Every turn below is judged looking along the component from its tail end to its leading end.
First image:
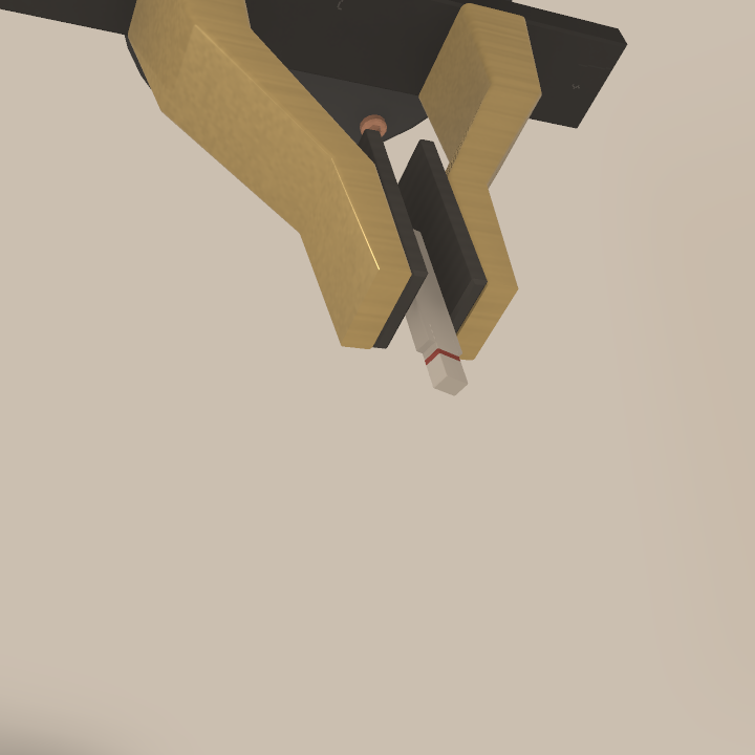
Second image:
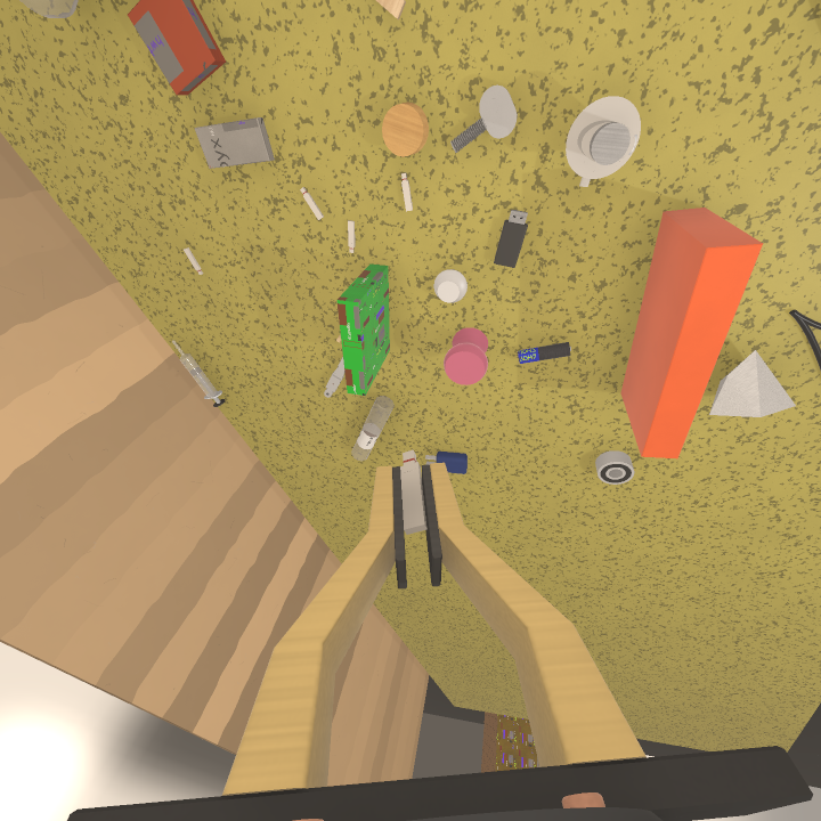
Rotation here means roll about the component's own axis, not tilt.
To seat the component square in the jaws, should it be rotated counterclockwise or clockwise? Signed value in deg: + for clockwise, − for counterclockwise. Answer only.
17.6

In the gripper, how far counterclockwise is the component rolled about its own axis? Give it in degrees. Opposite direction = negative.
17.6

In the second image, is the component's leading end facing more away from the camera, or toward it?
Away

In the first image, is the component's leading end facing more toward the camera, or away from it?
Toward
